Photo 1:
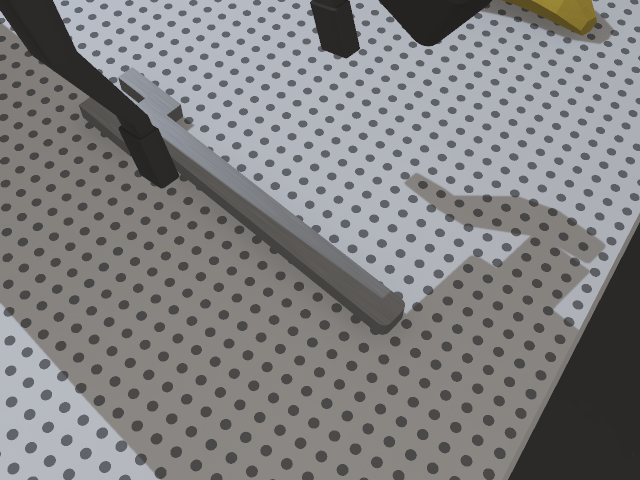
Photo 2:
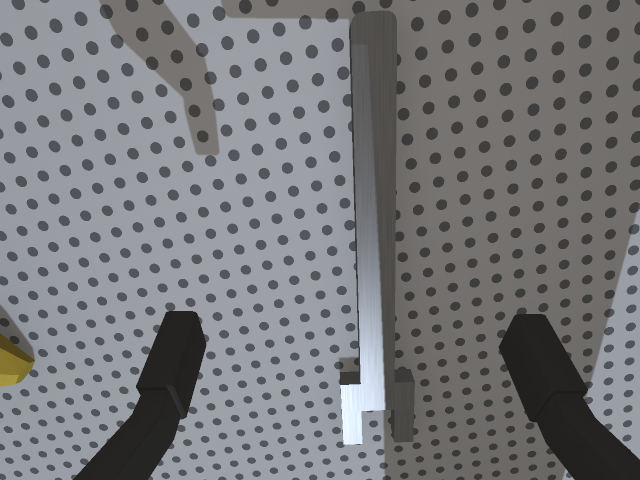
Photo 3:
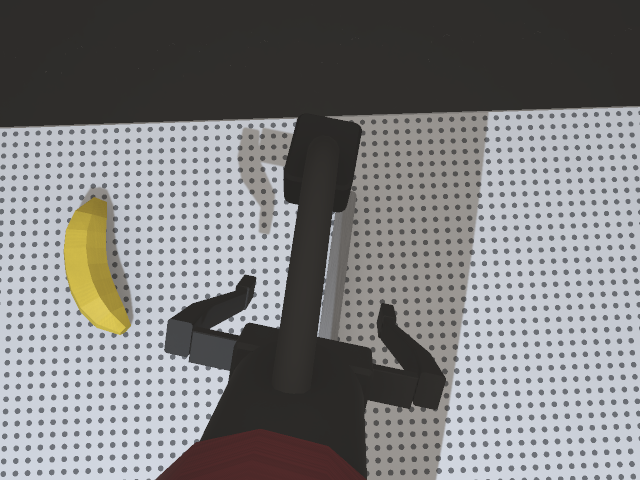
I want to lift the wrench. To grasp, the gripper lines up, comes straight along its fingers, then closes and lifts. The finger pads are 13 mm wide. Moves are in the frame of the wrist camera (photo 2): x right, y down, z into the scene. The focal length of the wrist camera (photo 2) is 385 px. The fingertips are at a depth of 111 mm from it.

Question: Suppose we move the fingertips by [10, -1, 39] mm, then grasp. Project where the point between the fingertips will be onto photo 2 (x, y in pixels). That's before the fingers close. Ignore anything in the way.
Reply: [369, 303]

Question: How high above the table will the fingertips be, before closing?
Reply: 16 mm

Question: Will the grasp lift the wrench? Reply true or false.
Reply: false

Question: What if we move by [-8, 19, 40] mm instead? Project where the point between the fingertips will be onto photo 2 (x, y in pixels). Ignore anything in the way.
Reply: [325, 354]

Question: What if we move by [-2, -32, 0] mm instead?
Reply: [345, 218]

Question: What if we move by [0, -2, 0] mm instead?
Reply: [354, 322]
